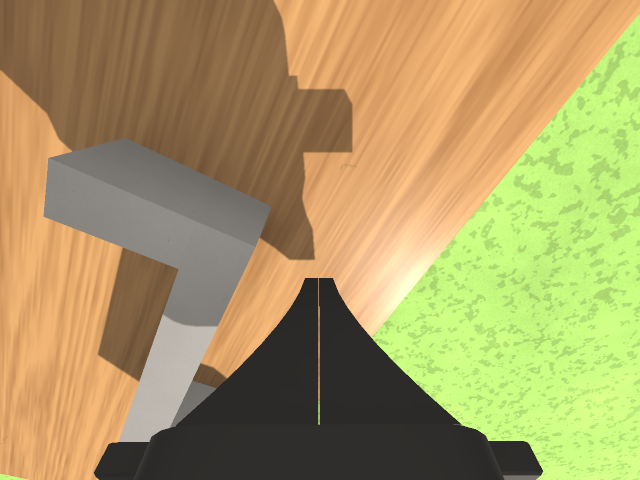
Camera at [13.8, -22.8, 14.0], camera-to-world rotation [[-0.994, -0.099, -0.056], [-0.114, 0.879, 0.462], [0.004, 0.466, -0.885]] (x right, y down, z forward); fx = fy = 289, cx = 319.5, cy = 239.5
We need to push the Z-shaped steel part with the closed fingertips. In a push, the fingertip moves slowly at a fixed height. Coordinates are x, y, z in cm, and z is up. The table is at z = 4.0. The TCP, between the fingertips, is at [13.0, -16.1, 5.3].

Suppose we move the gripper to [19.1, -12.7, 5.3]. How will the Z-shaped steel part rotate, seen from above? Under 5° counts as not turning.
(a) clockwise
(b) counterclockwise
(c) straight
b

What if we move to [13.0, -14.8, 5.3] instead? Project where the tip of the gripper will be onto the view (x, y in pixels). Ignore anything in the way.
[315, 316]

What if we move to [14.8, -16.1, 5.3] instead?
[270, 284]
